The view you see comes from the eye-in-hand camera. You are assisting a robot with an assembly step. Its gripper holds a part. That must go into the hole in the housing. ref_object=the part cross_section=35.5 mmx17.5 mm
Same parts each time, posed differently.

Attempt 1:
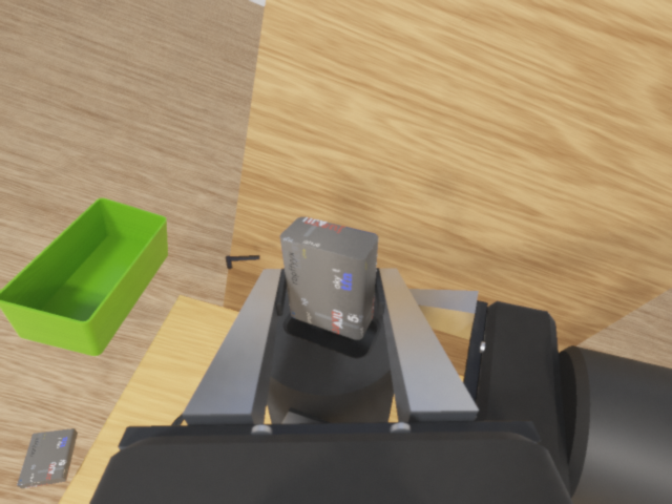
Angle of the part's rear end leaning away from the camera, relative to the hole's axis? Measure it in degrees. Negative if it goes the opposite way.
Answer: 0
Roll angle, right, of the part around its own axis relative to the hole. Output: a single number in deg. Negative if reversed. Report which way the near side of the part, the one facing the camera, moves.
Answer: -1
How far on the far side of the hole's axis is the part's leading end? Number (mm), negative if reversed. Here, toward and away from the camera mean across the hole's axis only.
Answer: -2
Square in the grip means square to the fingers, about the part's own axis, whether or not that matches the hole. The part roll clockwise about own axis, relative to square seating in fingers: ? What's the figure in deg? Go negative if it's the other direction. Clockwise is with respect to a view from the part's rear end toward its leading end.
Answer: 26
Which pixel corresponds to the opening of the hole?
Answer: [331, 324]
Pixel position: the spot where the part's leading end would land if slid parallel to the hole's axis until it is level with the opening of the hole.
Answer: [331, 328]

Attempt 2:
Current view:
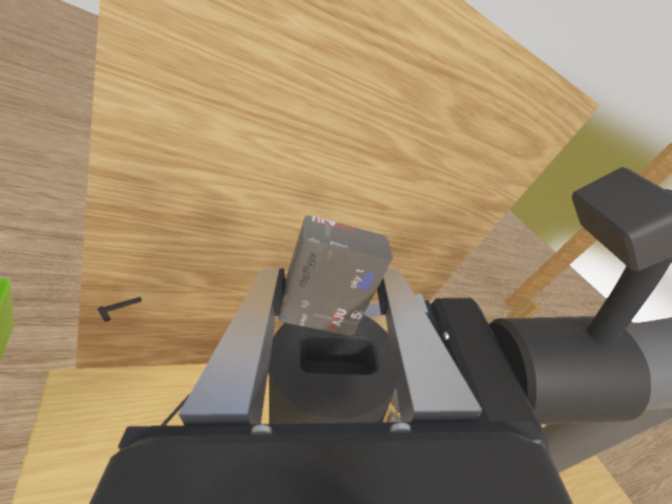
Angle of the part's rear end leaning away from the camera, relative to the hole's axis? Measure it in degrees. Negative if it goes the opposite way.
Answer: 2
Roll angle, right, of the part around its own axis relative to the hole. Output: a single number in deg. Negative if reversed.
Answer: -2
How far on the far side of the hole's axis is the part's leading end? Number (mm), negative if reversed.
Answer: -12
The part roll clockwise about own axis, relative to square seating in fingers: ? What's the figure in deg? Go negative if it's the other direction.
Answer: 0
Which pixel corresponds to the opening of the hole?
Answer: [338, 353]
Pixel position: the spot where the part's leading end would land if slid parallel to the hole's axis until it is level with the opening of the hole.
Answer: [310, 369]

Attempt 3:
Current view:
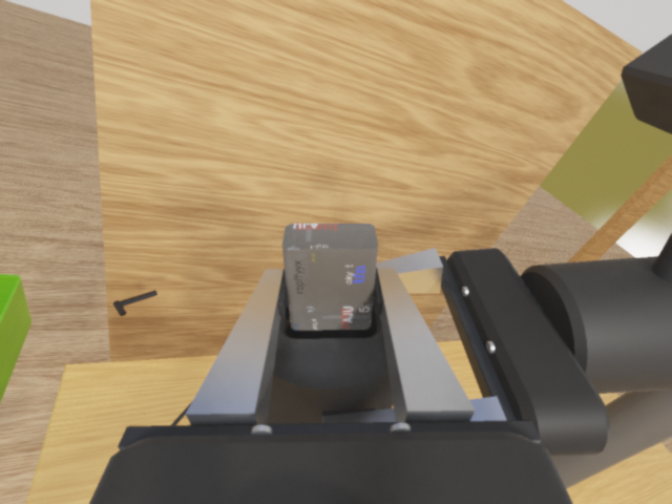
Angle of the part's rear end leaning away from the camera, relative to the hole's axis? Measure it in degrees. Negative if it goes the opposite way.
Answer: 0
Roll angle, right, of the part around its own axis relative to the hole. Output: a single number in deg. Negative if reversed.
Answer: 0
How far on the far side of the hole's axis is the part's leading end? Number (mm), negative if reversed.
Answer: 0
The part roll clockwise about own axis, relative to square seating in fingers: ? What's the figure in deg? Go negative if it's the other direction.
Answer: 0
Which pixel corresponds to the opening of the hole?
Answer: [330, 315]
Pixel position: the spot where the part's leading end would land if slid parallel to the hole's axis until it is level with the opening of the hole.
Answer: [330, 315]

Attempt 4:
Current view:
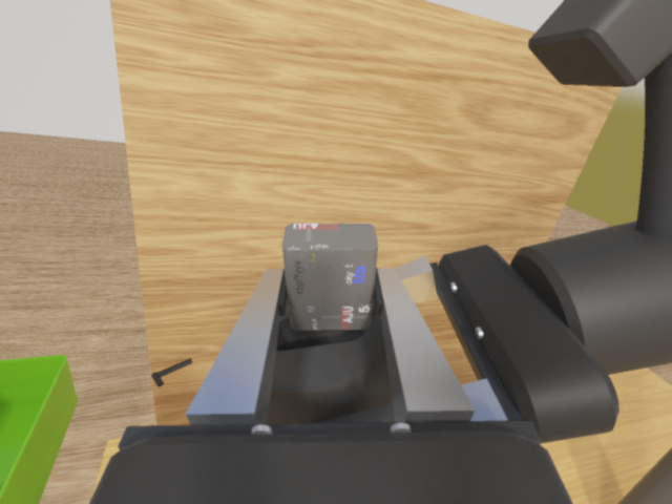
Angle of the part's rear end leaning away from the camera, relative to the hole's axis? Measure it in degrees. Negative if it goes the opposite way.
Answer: -12
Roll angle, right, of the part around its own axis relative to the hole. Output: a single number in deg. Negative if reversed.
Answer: 0
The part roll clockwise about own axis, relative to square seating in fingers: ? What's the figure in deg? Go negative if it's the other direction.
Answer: 0
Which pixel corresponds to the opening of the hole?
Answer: [317, 326]
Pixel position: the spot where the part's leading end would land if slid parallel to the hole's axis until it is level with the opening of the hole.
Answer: [332, 323]

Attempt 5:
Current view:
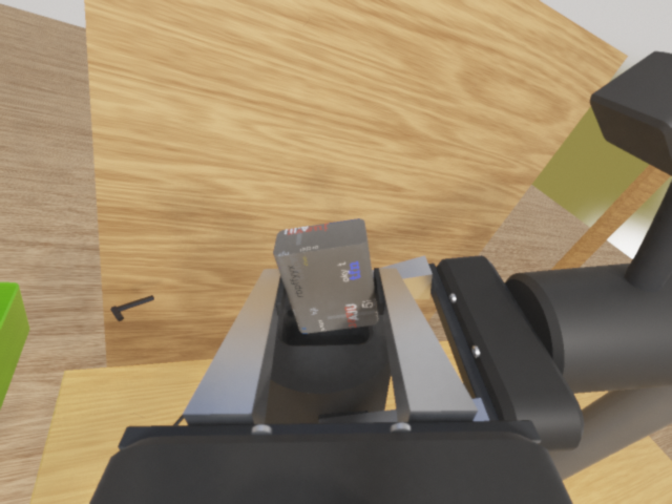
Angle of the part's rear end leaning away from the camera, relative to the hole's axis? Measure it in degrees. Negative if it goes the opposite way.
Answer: 0
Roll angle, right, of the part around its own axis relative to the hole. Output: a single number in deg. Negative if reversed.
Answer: -1
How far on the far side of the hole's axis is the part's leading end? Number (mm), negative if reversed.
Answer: -4
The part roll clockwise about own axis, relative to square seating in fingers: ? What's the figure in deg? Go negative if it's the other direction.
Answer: 0
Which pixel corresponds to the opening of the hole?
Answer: [325, 323]
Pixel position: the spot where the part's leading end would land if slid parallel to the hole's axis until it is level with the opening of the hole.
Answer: [338, 329]

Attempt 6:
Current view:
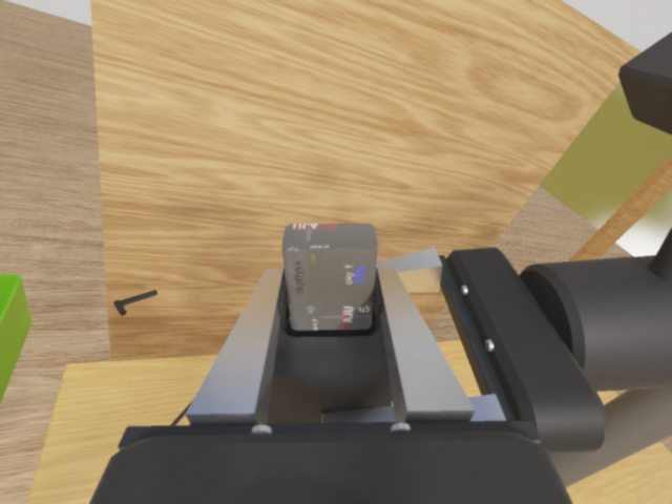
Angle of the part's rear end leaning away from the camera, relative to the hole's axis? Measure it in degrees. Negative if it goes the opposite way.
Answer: 0
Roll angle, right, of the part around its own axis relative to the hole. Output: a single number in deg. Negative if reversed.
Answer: 0
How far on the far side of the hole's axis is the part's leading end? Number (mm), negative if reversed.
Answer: -1
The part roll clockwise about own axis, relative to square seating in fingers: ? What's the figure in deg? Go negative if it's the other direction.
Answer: 0
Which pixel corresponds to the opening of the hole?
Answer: [330, 313]
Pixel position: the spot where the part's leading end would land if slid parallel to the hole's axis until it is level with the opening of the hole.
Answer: [330, 315]

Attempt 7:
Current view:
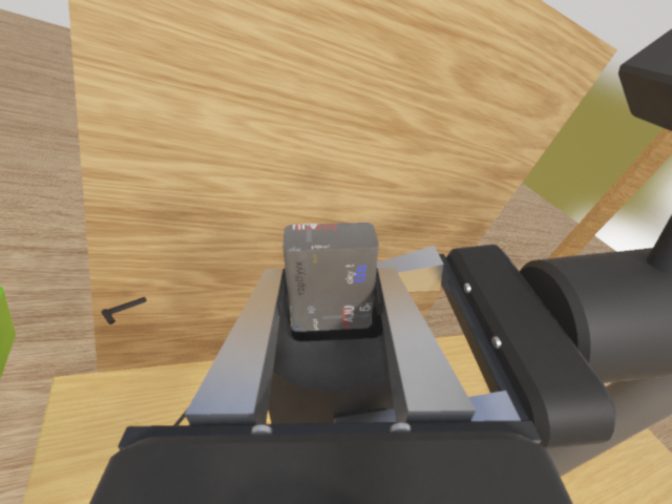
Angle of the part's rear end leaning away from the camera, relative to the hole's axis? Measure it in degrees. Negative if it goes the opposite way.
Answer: 0
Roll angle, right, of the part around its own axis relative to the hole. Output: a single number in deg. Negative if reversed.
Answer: 0
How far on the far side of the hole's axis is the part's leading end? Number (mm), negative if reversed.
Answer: 1
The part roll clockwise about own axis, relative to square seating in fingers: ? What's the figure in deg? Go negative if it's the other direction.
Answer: -3
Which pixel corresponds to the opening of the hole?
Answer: [336, 316]
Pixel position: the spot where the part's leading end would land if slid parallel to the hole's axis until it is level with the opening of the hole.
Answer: [330, 315]

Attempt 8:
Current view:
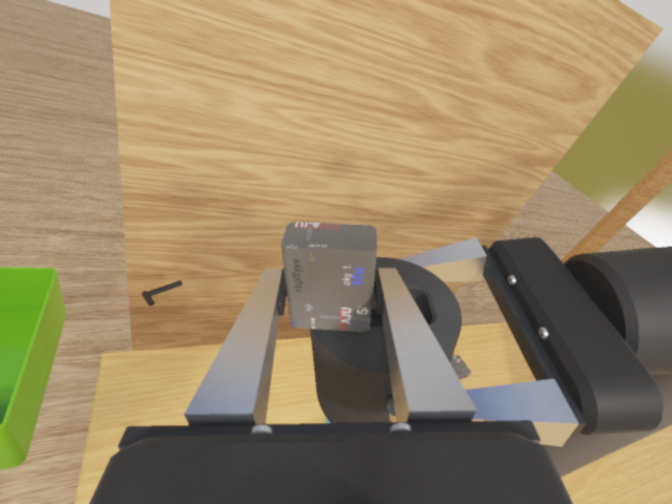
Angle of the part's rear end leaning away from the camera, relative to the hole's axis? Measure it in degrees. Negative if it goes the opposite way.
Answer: 2
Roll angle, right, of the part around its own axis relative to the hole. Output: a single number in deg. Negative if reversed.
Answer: -5
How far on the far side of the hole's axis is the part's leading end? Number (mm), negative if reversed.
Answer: -11
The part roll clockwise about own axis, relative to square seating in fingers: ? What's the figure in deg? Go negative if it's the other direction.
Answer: 5
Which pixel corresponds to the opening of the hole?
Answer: [387, 304]
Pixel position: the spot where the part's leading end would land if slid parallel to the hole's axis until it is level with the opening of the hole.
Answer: [330, 319]
